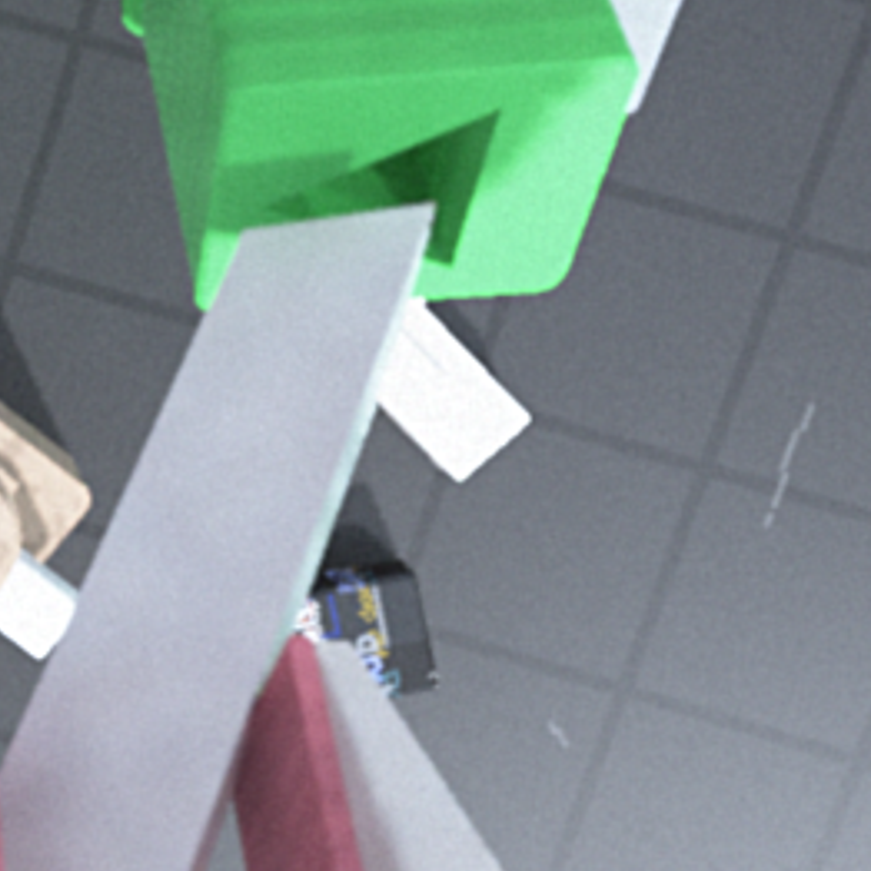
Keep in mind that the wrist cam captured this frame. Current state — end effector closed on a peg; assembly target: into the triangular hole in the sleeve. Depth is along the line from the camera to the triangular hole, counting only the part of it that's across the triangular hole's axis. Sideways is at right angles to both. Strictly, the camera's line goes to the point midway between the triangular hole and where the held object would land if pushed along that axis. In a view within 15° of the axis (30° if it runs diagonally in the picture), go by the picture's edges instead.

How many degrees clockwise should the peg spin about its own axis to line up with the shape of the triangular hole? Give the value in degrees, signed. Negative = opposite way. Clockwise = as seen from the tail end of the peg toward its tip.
0
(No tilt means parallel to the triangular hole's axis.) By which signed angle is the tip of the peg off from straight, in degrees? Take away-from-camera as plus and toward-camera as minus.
+14°
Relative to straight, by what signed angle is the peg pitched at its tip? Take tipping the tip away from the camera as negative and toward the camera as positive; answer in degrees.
-14°
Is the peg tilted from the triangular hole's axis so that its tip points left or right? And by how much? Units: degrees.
23° right
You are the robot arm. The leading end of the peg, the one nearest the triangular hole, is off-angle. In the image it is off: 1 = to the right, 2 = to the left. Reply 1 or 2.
1
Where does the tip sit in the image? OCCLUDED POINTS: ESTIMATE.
(356, 261)
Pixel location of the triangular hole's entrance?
(404, 197)
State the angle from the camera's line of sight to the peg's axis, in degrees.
44
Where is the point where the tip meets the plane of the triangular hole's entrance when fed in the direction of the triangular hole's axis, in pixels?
(341, 204)
